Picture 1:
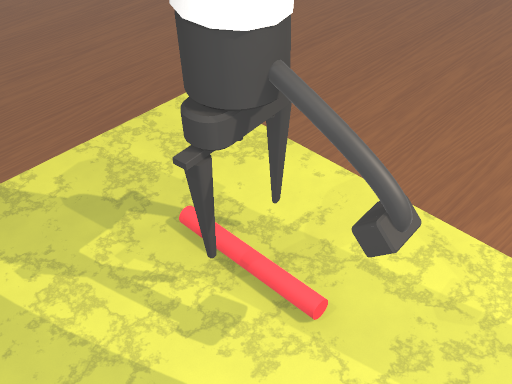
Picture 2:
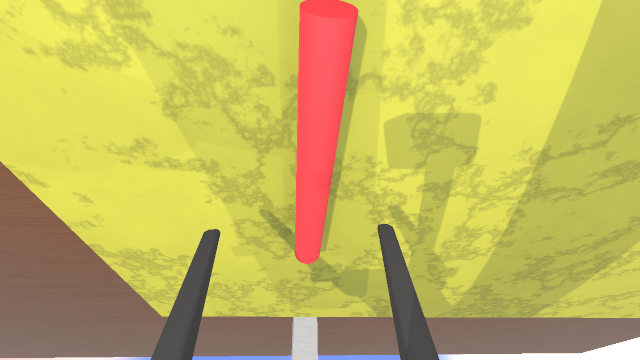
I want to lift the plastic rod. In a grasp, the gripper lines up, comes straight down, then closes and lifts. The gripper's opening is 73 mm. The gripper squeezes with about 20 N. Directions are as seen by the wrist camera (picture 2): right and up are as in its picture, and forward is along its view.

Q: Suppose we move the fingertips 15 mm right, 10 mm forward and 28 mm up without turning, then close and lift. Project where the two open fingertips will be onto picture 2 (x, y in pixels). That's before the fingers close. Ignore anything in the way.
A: [257, 170] and [404, 166]

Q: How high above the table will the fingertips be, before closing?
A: 7 mm

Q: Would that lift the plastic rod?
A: Yes

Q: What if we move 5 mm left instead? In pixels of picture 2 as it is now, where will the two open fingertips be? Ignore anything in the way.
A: [208, 231] and [366, 226]

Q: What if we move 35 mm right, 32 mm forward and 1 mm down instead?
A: [300, 222] and [426, 218]

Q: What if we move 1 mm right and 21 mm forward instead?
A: [235, 224] and [371, 220]

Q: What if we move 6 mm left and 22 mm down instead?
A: [207, 278] and [365, 273]

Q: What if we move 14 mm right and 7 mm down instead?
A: [250, 246] and [408, 241]
